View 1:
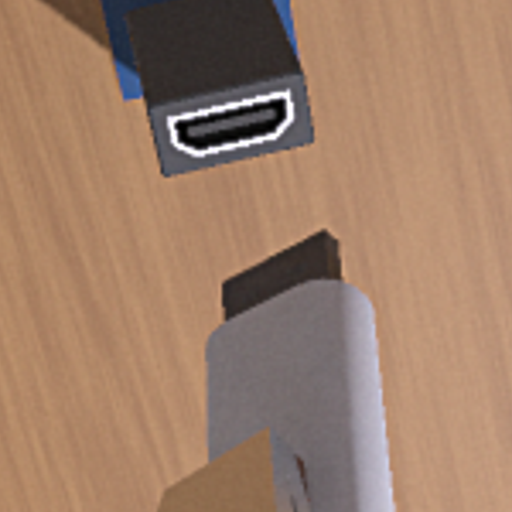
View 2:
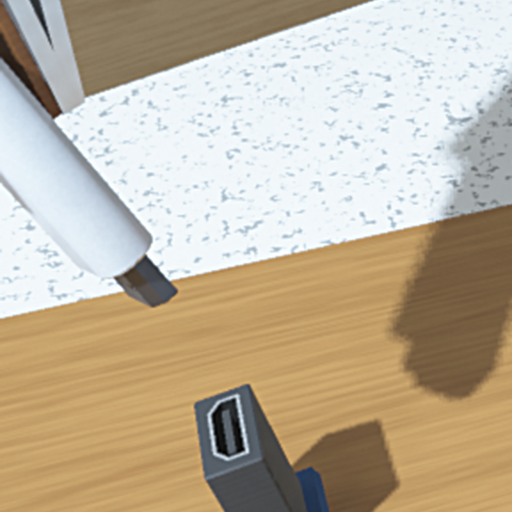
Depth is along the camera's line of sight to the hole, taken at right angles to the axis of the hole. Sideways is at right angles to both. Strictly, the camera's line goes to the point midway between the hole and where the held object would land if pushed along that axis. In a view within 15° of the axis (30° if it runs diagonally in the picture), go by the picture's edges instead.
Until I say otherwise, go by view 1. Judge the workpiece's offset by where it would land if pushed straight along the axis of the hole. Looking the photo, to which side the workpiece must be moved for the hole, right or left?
Left
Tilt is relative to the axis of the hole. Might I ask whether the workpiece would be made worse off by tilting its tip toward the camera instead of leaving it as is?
Yes
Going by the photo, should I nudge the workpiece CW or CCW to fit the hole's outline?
Nudge it 28° CW.
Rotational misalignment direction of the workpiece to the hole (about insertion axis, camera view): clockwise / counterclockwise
counterclockwise
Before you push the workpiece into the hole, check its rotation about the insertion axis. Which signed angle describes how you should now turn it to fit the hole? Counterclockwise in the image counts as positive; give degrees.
-28°
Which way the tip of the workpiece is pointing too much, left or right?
It points too much to the right.
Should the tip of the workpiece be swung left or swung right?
It should be swung left.
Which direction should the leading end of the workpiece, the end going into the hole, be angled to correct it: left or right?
left
